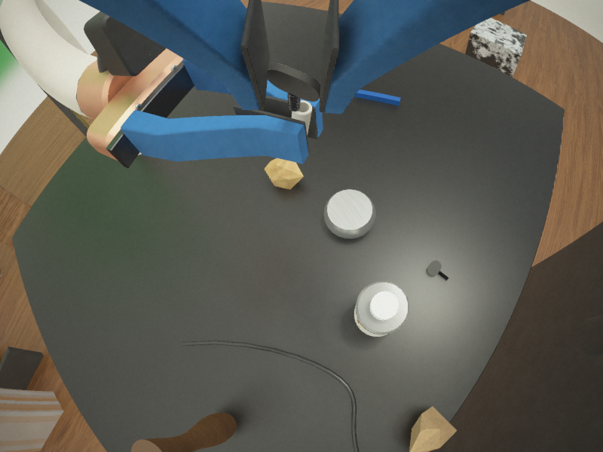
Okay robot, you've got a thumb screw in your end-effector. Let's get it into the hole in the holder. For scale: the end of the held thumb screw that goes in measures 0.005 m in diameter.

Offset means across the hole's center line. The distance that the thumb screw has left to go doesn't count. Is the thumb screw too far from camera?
No

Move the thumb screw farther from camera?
Yes

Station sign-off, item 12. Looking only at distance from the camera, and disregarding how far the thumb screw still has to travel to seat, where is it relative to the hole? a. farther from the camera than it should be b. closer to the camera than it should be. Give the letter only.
b

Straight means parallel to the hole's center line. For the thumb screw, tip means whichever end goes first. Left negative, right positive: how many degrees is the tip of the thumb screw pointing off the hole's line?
2°

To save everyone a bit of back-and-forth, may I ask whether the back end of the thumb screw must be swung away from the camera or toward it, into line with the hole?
Away

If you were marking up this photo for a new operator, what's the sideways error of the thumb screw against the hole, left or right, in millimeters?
Left, 3.3 mm

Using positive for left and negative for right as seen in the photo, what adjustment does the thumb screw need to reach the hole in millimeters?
-3.3 mm

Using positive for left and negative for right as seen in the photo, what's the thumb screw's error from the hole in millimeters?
+3.3 mm
